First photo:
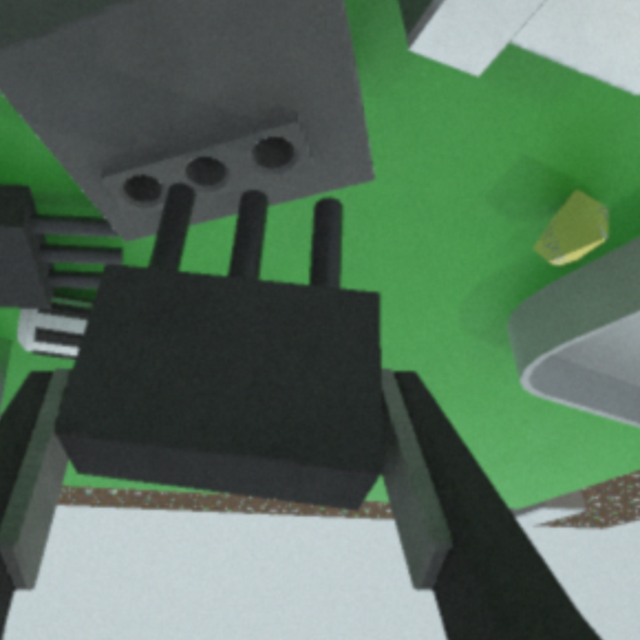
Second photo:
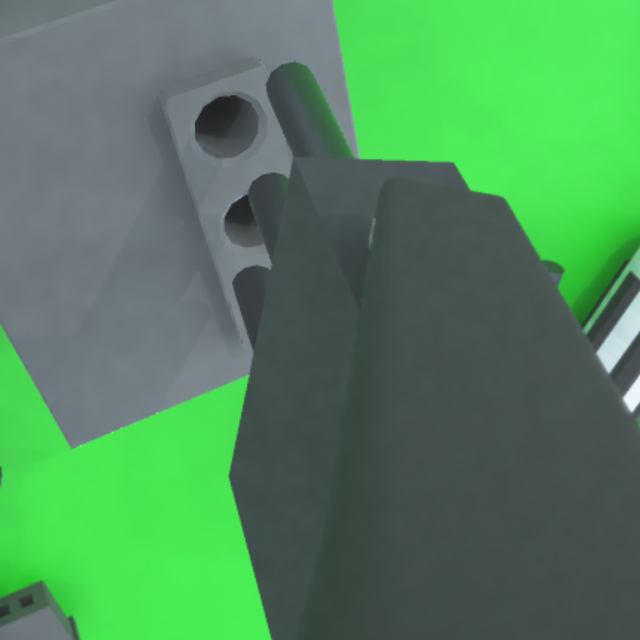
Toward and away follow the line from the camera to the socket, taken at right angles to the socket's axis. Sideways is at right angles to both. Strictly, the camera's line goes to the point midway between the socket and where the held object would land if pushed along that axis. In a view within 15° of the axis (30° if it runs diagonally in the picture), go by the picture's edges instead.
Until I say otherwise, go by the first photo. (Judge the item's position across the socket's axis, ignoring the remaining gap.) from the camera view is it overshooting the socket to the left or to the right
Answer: to the right
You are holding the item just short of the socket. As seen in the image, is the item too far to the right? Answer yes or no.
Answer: Yes
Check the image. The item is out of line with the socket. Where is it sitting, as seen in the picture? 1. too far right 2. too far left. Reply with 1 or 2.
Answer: 1
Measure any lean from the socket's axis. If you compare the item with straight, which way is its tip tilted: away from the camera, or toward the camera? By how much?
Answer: Away from the camera, 5.9 degrees
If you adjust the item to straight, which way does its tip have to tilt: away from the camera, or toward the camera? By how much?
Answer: Toward the camera, 5.9 degrees
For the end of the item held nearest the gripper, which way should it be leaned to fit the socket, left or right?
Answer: right
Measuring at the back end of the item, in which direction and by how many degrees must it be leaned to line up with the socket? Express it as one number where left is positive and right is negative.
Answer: -7.6°
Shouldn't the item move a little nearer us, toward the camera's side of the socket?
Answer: No
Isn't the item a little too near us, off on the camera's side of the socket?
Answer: Yes
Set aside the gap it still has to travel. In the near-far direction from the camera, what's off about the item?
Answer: It's too near the camera.
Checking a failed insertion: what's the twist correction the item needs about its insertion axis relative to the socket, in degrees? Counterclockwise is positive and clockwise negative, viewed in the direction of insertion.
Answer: 20.5°
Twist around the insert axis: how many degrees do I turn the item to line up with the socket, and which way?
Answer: 20.5°, counterclockwise
